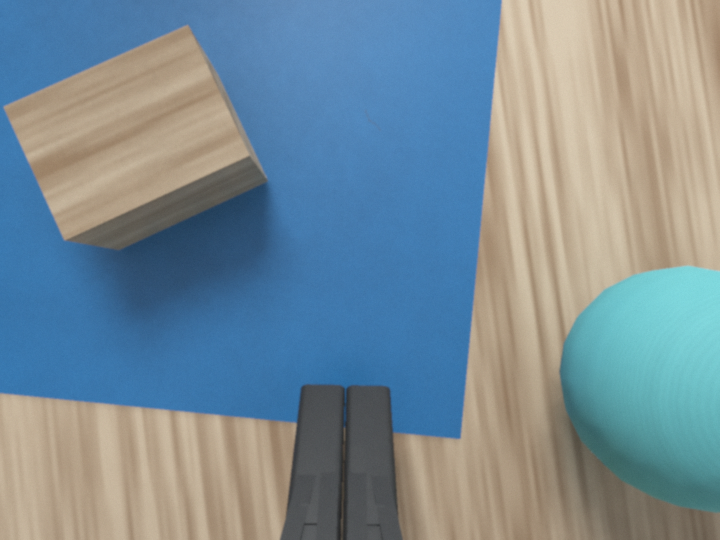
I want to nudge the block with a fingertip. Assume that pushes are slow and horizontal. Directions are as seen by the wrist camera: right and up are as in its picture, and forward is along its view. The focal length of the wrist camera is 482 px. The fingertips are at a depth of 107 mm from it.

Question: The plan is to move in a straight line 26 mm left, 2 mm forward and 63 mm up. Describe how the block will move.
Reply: It slides, and turns counterclockwise by about 40° (seen from above).

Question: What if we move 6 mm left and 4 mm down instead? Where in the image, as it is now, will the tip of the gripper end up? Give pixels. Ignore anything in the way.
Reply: (319, 423)
